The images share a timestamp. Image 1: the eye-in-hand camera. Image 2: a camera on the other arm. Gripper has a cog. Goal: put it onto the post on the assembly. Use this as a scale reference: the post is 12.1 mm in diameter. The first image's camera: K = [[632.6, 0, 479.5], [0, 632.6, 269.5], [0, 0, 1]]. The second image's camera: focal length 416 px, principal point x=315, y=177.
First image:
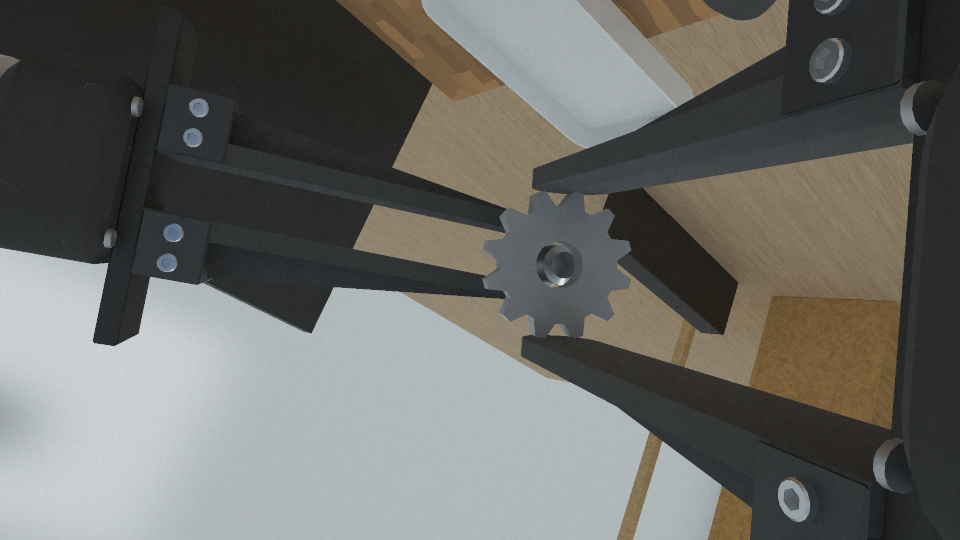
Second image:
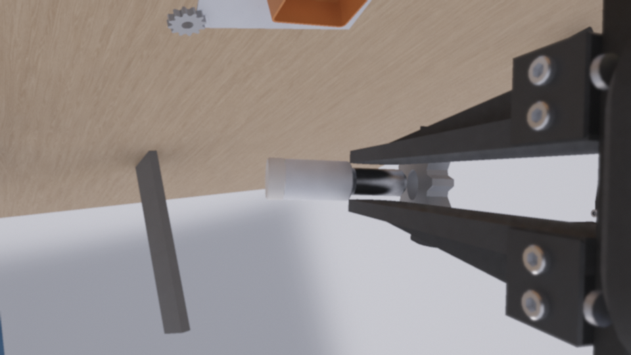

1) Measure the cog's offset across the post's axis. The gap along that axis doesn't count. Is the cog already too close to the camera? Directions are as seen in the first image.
Yes

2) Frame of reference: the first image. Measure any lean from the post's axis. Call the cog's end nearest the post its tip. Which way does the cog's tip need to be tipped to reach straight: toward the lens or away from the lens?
Toward the lens, by 4°.
